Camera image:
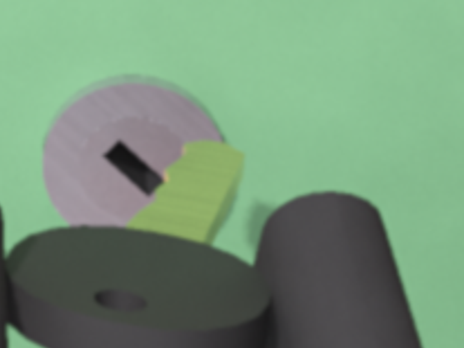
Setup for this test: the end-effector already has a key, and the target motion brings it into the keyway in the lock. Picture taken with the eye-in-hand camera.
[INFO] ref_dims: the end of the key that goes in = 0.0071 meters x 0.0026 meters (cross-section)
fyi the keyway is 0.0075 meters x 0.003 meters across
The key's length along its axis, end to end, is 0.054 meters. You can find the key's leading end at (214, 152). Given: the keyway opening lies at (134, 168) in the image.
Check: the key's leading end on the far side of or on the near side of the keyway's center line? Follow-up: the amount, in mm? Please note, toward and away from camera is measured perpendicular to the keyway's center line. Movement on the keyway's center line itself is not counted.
5.4 mm to the near side
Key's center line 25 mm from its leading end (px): (175, 222)
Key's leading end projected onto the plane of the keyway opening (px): (206, 117)
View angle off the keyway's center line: 28 degrees
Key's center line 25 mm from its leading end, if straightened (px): (241, 279)
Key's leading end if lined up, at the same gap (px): (137, 206)
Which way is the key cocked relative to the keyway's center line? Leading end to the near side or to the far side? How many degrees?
14 degrees to the far side
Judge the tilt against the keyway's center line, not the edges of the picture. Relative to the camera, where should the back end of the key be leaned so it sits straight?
Away from the camera
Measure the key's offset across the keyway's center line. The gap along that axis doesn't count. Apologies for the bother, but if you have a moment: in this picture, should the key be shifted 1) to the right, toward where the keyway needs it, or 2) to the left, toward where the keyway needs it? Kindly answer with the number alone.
2
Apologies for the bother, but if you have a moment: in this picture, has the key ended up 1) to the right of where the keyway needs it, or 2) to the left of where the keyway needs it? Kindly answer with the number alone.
1
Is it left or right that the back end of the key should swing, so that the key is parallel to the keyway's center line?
Right
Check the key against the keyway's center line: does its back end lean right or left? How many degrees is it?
12 degrees left
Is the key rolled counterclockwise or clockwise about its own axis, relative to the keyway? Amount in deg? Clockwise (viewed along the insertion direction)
40 degrees counterclockwise
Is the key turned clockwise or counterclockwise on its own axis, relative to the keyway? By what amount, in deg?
40 degrees counterclockwise
